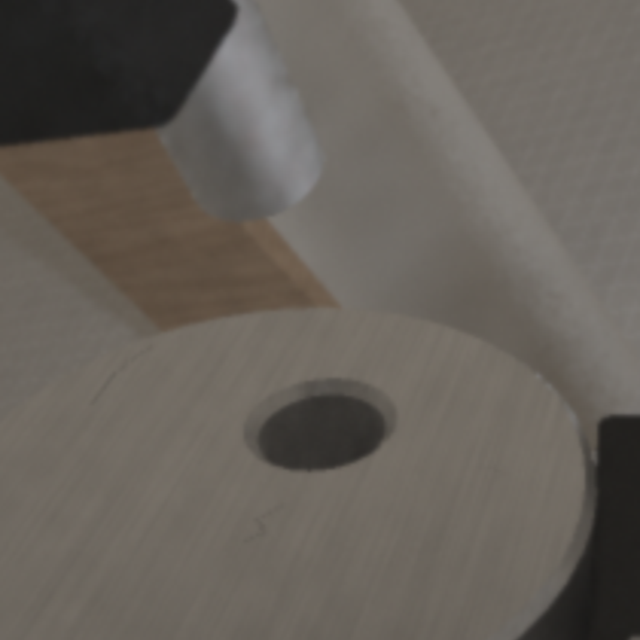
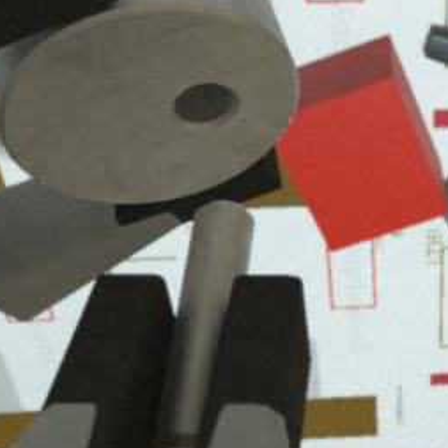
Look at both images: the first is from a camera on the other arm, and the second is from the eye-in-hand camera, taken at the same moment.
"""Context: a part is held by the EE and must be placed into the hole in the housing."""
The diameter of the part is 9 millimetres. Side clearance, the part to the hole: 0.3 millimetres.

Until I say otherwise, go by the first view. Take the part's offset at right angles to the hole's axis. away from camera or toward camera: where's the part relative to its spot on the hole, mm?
toward camera, 1.0 mm
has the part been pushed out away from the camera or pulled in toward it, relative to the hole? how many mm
pulled in toward the camera, 1.0 mm
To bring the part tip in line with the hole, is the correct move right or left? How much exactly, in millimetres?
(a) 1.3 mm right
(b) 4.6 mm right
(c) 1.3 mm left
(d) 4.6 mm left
a
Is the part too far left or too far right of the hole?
left
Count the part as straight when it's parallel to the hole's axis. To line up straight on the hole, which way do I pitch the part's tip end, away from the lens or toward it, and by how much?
Toward the lens, 17°
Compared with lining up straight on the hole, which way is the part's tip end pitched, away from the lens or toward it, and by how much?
Away from the lens, 17°
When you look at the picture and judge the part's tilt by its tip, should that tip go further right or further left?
The tip should go further left.
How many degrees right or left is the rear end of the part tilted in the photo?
13° left.
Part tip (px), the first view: (265, 185)
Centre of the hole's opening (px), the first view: (321, 422)
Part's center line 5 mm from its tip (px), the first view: (239, 133)
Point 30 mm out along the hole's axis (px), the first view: (267, 58)
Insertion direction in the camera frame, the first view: [-0.02, 0.83, 0.56]
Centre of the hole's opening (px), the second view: (205, 107)
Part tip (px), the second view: (226, 211)
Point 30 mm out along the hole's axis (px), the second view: (251, 257)
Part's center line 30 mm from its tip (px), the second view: (196, 401)
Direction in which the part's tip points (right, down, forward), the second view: [0.00, -0.83, 0.56]
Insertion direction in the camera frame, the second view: [-0.35, -0.80, 0.49]
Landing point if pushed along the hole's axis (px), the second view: (195, 108)
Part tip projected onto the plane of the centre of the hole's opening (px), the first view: (304, 433)
